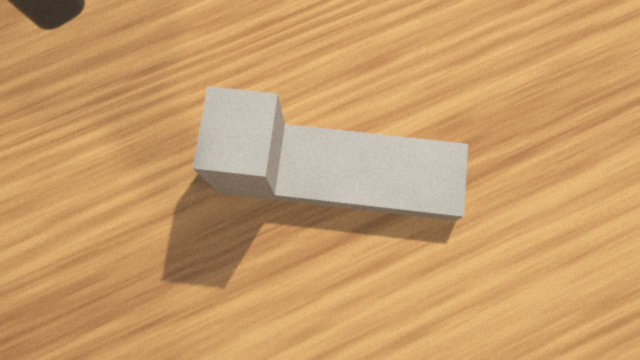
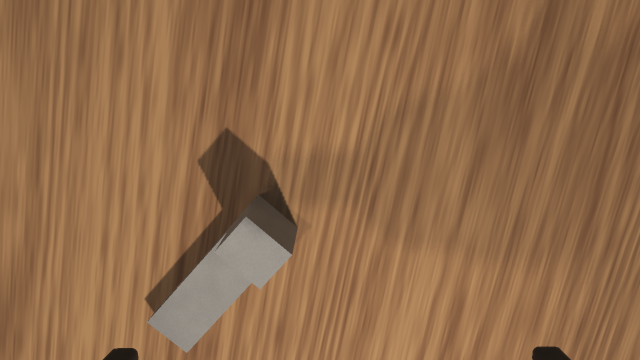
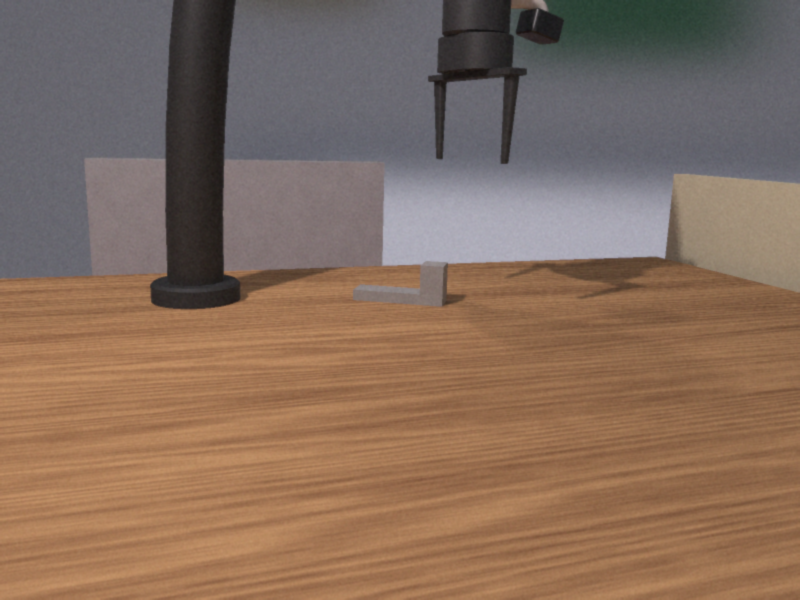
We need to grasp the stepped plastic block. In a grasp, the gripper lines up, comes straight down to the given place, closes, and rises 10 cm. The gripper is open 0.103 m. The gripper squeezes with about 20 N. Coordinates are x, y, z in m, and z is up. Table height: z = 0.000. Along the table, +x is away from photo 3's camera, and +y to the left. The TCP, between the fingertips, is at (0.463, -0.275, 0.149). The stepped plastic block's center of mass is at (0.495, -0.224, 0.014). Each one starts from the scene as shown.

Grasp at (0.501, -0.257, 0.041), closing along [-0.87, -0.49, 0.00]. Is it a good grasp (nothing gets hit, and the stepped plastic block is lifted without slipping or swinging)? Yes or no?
No

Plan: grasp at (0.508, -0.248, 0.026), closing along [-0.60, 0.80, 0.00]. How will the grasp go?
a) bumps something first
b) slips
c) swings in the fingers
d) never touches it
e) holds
b

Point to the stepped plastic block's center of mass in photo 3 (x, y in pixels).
(413, 288)

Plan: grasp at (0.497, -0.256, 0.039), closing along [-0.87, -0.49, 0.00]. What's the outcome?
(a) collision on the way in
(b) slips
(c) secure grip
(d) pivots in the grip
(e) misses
b

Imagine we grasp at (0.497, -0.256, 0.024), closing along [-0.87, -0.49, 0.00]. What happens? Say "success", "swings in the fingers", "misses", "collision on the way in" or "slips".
slips
